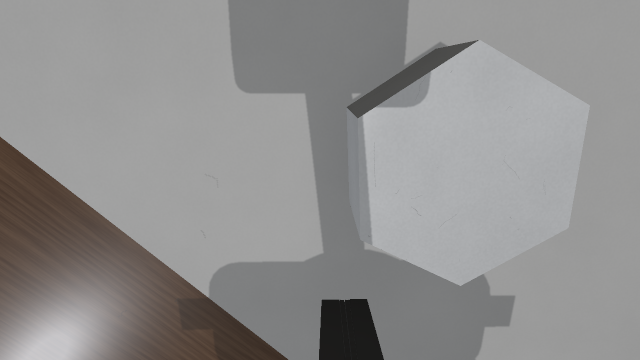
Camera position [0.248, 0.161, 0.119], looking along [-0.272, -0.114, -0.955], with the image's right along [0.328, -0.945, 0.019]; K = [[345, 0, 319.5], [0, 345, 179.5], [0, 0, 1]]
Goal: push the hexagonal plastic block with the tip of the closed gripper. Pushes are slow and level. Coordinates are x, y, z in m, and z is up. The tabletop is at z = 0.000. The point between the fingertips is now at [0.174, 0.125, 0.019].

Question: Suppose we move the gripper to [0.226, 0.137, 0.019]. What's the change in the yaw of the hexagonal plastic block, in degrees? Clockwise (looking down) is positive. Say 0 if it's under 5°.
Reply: 31

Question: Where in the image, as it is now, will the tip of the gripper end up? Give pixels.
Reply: [365, 174]

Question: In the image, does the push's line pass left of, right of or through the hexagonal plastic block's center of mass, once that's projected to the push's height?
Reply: Left of it

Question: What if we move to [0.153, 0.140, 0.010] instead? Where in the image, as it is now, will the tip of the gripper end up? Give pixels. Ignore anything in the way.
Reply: [283, 337]

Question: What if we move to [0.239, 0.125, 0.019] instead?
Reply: [417, 145]

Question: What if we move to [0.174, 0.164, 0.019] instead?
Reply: [232, 289]

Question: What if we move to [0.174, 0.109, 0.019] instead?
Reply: [384, 331]

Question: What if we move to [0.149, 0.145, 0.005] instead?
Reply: [270, 332]

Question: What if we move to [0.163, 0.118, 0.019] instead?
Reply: [349, 351]
